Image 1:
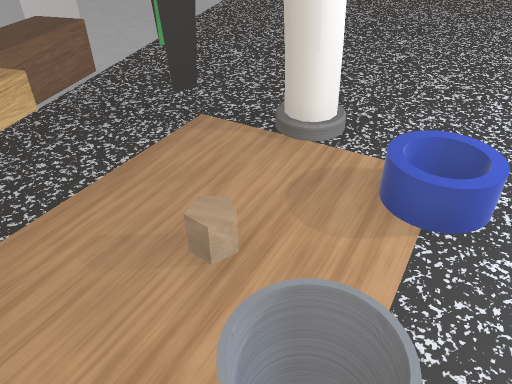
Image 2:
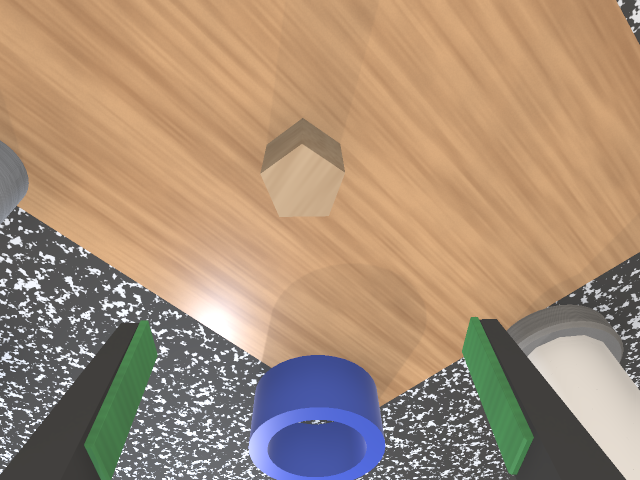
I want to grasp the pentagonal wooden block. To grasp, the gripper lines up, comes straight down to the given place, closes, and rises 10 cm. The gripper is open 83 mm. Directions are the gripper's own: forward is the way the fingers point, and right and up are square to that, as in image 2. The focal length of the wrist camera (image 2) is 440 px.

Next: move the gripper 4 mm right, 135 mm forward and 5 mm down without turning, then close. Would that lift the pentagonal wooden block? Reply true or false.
true
